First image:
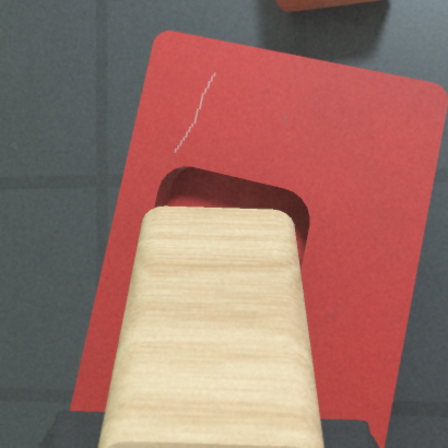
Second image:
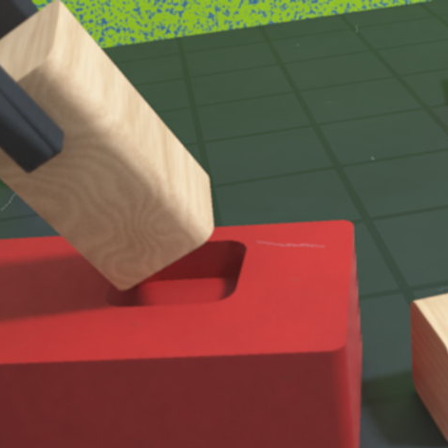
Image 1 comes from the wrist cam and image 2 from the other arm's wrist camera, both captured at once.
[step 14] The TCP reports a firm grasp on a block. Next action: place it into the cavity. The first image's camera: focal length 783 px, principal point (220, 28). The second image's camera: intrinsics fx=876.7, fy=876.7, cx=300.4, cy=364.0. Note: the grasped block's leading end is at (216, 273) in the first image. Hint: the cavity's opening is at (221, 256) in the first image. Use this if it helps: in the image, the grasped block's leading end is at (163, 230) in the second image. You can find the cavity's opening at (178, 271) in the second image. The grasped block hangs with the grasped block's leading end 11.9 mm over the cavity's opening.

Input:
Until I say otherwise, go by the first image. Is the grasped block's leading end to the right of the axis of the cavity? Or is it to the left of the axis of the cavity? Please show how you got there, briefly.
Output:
Leading end at (216, 273), cavity at (221, 256)
Gap along the axis ≈ 11.9 mm
Pushed straight in, it lands at (228, 263)
Its miss has a component of 6.6 px right
Scale that way ≈ 4.99 px/mm
Offset = 6.6 / 4.99 = 1.3 mm
=> right
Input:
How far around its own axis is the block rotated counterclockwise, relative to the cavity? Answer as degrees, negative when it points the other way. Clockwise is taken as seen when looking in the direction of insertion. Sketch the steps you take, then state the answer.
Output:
Across its leading end, its midline runs from (141, 270) to (292, 275)
Matched to the cavity, that would run from (142, 261) to (290, 284)
So it's rolled about 8° counterclockwise
=> 8
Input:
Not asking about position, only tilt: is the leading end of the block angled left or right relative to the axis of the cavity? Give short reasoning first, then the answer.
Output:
Leading end at (216, 273)
30 mm back along its center line: (213, 401)
If it were straight, that would be at (176, 306)
The difference has a component of 31.3 px right
At about 6.73 px/mm, that's 31.3 / 6.73 = 4.7 mm
Its back end leans asin(4.7 / 30) = 9° that way, so its leading end points left
=> left
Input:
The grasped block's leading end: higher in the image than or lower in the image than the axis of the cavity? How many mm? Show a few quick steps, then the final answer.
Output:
Leading end at (216, 273), cavity at (221, 256)
Gap along the axis ≈ 11.9 mm
Pushed straight in, it lands at (228, 263)
Its miss has a component of 7.2 px toward the bottom of the picture
Scale that way ≈ 5.24 px/mm
Offset = 7.2 / 5.24 = 1.4 mm
=> 1.4 mm lower
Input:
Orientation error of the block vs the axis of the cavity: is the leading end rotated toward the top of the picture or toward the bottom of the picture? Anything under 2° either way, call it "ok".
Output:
up
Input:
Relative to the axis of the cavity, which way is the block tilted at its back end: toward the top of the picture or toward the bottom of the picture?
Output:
down
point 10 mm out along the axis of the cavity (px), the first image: (211, 263)
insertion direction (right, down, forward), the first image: [0.19, 0.14, 0.97]
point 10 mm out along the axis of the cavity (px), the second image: (170, 234)
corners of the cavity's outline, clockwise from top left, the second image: (130, 245), (249, 238), (232, 302), (98, 308)
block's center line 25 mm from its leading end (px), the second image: (90, 154)
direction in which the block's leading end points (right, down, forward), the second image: [0.52, 0.56, 0.65]
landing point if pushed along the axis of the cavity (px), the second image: (172, 275)
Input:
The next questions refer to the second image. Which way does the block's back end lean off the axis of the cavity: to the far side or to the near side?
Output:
near side
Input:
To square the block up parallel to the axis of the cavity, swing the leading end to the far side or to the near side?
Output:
near side
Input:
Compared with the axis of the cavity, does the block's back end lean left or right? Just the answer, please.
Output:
left
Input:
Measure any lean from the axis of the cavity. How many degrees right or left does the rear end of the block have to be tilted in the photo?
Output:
28° right.
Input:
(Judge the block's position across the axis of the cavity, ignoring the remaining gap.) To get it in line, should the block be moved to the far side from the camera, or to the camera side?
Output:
To the far side from the camera, 1.2 mm.
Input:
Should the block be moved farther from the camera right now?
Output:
Yes
